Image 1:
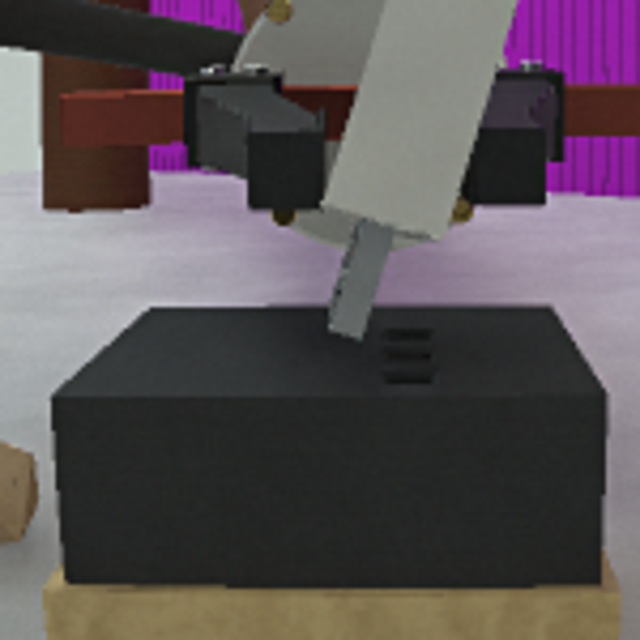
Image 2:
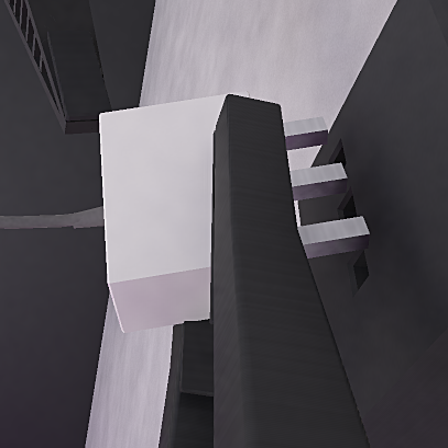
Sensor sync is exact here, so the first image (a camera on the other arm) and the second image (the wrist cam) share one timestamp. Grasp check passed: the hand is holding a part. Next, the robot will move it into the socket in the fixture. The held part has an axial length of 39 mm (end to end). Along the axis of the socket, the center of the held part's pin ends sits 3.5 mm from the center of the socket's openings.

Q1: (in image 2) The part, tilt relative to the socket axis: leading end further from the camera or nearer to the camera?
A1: Nearer
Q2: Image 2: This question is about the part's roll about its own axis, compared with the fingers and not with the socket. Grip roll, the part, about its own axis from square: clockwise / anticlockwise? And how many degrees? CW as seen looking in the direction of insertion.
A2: Anticlockwise, 1°
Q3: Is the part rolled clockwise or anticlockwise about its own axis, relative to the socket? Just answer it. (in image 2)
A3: Anticlockwise
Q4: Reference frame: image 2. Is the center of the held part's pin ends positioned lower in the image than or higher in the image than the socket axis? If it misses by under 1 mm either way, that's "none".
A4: Higher
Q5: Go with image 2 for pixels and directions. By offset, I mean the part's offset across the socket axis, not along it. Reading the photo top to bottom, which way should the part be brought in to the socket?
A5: Toward the bottom
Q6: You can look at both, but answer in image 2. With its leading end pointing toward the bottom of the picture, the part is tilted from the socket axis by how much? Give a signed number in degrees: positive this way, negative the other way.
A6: -18
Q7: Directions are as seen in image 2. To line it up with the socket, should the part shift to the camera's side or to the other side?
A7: the other side
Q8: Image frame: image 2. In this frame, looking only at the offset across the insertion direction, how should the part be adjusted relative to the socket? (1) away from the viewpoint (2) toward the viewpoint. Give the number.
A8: 1
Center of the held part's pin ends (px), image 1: (342, 325)
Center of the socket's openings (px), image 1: (409, 353)
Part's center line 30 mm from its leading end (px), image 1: (418, 81)
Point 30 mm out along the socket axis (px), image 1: (406, 97)
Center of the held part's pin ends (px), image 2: (343, 177)
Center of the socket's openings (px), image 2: (346, 212)
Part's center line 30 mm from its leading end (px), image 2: (166, 206)
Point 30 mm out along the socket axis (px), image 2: (179, 186)
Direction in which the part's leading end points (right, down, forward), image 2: [0.99, -0.15, 0.05]
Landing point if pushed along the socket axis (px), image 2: (363, 180)
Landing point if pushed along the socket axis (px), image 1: (342, 355)
